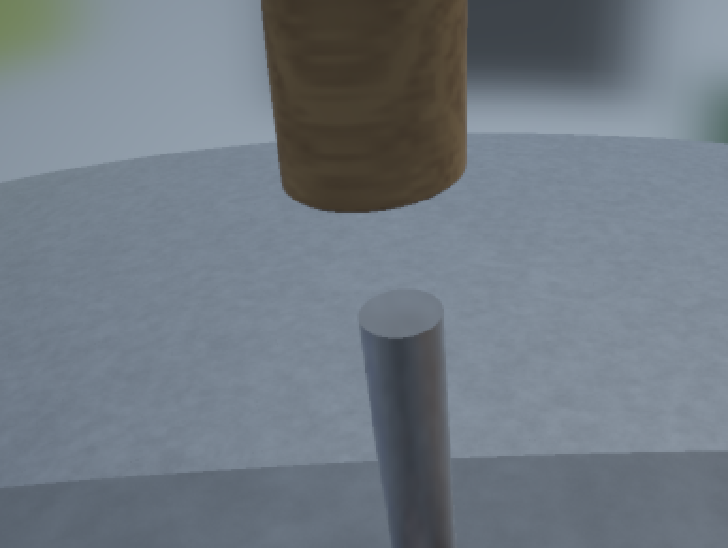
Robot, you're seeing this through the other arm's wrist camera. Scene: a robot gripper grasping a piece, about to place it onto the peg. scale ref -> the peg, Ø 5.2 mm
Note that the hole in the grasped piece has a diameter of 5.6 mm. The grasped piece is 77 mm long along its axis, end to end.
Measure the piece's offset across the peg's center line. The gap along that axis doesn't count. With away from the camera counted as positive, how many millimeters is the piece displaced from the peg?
1.4 mm
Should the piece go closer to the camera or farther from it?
Closer
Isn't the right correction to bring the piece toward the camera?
Yes
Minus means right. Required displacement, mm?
-1.0 mm
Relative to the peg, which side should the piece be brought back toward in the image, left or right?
Right
